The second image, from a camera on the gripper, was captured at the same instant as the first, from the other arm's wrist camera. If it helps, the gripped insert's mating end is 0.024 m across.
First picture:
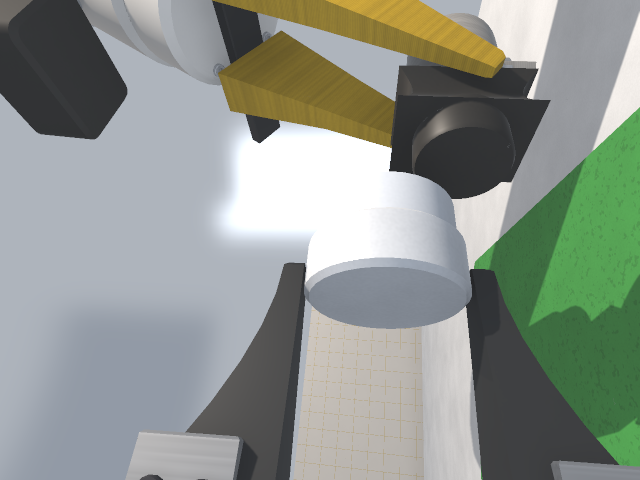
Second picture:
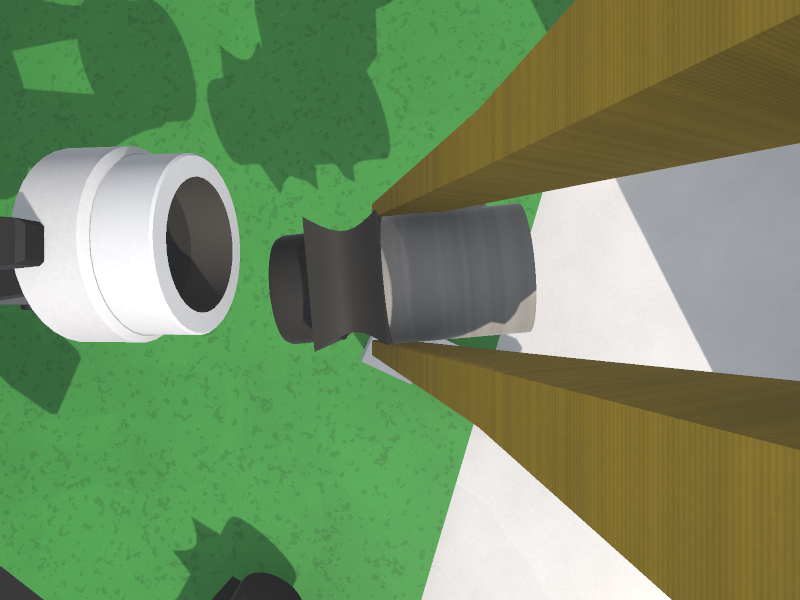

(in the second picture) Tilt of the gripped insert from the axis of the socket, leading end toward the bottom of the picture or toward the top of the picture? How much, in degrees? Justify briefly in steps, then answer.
Leading end at (285, 290)
50 mm back along its center line: (512, 268)
If it were straight, that would be at (515, 290)
The difference has a component of 20.8 px toward the top of the picture
At about 4.7 px/mm, that's 20.8 / 4.7 = 4.4 mm
Its tail end leans asin(4.4 / 50) = 5° that way, so its leading end points toward the bottom of the picture
Final answer: Down, 5°
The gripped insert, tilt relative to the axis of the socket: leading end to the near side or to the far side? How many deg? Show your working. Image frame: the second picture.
Leading end at (285, 290)
50 mm back along its center line: (512, 268)
If it were straight, that would be at (515, 290)
The difference has a component of 1.4 px to the far side
At about 0.48 px/mm, that's 1.4 / 0.48 = 2.9 mm
Its tail end leans asin(2.9 / 50) = 3° that way, so its leading end points to the near side
Final answer: Near side, 3°
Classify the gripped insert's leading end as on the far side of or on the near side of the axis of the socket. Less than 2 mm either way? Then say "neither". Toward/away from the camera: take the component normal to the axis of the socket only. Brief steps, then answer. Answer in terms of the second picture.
The second picture: leading end at (285, 290), socket at (203, 245)
The first picture: leading end at (462, 166), socket at (384, 215)
Let g be the gap along the axis, d the offset away from the second picture's camera, and s the offset downward in the second picture
s ≈ 9.2 mm
In the second picture it looks 16.4 mm out along the axis: 0.89 g + 0.45 d - 0.02 s = 16.4
In the first picture it looks 18.9 mm across the axis (right is positive): 0.99 d + 0.14 s = 18.9
Solving: g = 9.6 mm, d = 17.8 mm
Final answer: Far side
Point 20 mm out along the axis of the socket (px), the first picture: (384, 158)
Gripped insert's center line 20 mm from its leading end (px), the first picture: (456, 117)
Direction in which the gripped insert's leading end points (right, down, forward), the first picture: [-0.14, 0.80, -0.58]
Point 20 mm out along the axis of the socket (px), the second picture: (306, 244)
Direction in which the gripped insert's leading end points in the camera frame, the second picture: [-0.99, 0.09, 0.06]
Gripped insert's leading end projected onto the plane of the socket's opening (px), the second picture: (243, 290)
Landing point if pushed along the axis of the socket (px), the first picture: (466, 197)
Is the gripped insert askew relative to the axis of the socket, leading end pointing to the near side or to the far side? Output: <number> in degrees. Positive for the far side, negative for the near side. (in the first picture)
-6
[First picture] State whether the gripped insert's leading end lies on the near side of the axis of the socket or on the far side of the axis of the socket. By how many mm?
Near side, 4.3 mm
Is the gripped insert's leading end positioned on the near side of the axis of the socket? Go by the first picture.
Yes
